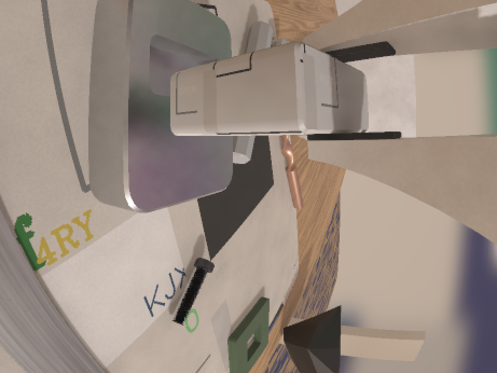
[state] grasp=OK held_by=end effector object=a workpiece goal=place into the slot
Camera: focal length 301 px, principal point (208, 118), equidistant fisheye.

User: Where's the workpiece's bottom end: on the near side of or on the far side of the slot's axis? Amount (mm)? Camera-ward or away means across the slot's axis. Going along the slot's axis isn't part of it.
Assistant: Near side, 6.7 mm

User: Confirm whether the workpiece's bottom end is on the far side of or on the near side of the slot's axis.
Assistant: Near side

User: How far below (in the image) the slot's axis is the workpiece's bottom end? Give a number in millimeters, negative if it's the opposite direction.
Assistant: 12.4

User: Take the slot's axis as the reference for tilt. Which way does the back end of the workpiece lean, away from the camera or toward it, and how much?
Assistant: Toward the camera, 14.7 degrees.

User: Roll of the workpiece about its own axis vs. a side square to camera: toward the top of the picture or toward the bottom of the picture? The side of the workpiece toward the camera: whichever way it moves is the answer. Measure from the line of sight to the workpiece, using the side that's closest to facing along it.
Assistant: Up

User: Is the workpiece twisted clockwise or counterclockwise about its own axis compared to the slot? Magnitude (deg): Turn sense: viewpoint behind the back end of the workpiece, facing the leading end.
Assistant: 0.0°

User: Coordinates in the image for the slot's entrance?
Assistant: (190, 73)

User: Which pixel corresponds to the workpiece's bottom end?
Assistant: (222, 107)

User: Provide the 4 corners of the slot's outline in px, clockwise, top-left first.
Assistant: (150, 32), (220, 59), (221, 105), (148, 93)

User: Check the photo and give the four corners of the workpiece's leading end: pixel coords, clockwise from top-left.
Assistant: (171, 74), (260, 89), (261, 133), (171, 133)

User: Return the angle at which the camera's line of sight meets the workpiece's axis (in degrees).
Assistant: 45.1°

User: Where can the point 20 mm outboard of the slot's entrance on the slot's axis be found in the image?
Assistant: (241, 65)

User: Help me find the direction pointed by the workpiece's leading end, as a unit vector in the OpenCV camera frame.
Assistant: [-0.67, 0.05, 0.74]

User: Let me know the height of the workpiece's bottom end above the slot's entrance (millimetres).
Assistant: 15.3 mm

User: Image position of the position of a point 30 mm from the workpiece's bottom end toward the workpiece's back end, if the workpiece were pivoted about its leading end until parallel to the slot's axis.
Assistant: (319, 101)

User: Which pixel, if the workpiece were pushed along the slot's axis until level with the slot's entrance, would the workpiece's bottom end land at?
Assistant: (183, 110)

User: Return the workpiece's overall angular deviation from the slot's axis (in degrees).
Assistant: 15.0°

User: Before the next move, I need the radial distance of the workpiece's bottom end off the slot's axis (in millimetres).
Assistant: 14.1 mm
